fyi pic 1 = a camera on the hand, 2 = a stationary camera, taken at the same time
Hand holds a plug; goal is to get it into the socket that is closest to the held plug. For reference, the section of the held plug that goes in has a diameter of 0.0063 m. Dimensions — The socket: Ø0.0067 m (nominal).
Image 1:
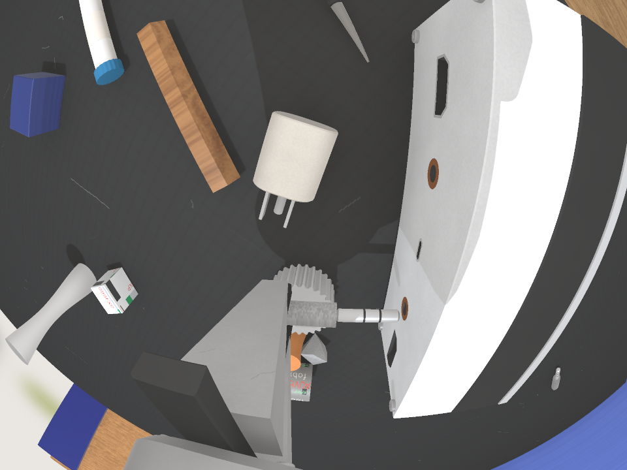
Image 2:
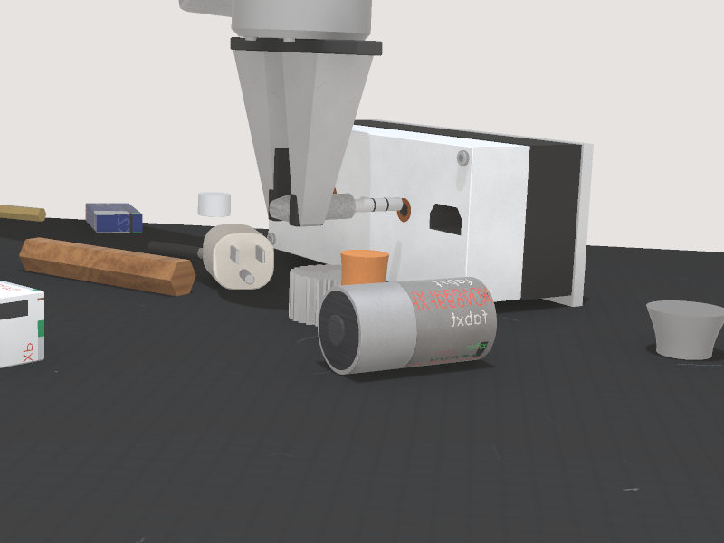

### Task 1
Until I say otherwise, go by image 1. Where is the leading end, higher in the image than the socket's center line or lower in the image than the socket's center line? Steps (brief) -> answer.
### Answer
Leading end at (398, 315), socket at (404, 308)
Gap along the axis ≈ 3.4 mm
Pushed straight in, it lands at (405, 315)
Its miss has a component of 7.1 px down in the image
Scale that way ≈ 2.05 px/mm
Offset = 7.1 / 2.05 = 3.5 mm
Final answer: Lower
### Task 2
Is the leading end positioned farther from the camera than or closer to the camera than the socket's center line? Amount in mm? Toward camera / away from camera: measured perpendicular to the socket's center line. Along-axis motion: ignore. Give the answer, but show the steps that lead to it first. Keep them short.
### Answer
Image 1: leading end at (398, 315), socket at (404, 308)
Image 2: leading end at (400, 203), socket at (403, 210)
Let g be the gap along the axis, d the offset away from image 1's camera, and s the offset downward in image 1
s ≈ 3.5 mm
In image 1 it looks 2.9 mm out along the axis: 0.96 g + 0.28 d = 2.9
In image 2 it looks -3.1 mm across the axis (down is positive): 0.82 d - 0.57 s = -3.1
Solving: g = 3.4 mm, d = -1.3 mm
Final answer: Closer, 1.3 mm
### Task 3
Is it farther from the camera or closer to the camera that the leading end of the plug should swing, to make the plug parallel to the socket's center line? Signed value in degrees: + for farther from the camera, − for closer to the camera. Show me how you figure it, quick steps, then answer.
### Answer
If it were straight, the plug would be seen about 75° from end-on
It's seen about 75° from end-on
Its tail end leans 75 - 75 = 0°
Final answer: 0
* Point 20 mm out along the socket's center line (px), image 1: (364, 308)
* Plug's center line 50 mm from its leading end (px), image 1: (293, 312)
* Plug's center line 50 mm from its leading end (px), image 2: (312, 207)
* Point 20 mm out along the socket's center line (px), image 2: (369, 211)
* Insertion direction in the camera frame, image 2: [0.83, -0.06, 0.56]
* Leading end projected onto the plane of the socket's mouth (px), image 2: (406, 203)
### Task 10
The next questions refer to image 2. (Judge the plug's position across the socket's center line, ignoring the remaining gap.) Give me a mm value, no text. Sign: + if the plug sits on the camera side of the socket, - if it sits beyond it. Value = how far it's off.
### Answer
2.1
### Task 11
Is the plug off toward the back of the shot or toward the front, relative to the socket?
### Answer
Toward the front
